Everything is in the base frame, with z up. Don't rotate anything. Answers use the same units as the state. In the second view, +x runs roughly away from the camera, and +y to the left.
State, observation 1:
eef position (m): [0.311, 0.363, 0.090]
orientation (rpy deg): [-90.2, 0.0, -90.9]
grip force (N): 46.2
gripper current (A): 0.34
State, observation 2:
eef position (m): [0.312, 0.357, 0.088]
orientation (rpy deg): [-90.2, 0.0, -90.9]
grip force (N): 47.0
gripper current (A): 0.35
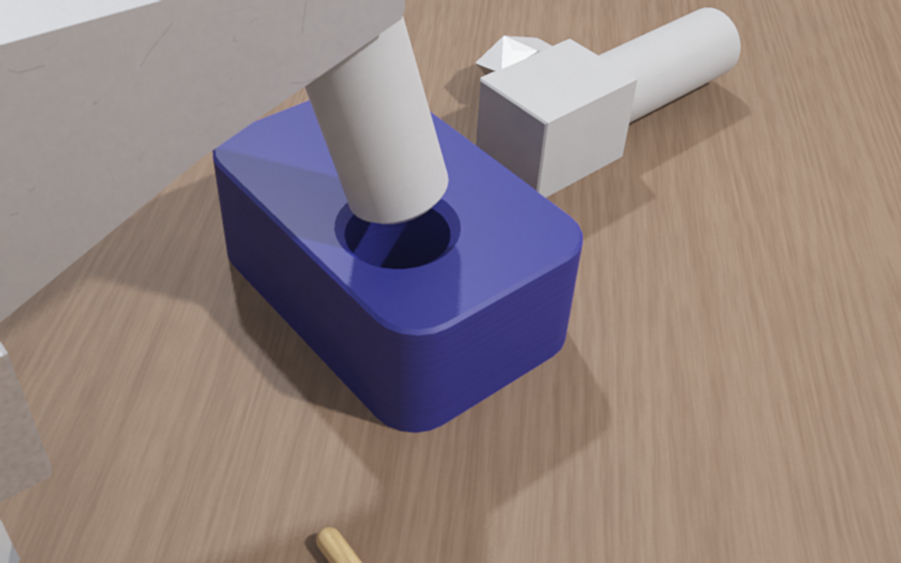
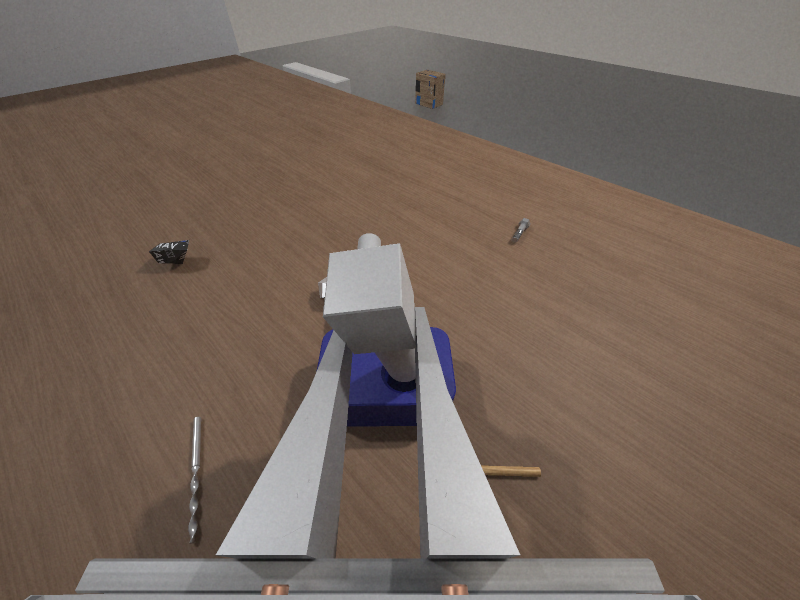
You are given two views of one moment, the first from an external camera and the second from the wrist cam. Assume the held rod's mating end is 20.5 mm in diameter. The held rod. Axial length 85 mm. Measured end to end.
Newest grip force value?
47.0 N
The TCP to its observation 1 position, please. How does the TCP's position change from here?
[-0.001, 0.006, 0.002]
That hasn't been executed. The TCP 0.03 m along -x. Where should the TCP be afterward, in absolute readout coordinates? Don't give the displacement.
[0.282, 0.357, 0.088]
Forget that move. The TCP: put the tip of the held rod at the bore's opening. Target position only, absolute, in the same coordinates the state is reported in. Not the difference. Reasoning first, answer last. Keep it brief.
Now at [0.312, 0.357, 0.088]
Move by [0.000, 0.001, -0.008]
x: 0.312 + 0.000 = 0.312
y: 0.357 + 0.001 = 0.358
z: 0.088 - 0.008 = 0.080
So: [0.312, 0.358, 0.080]
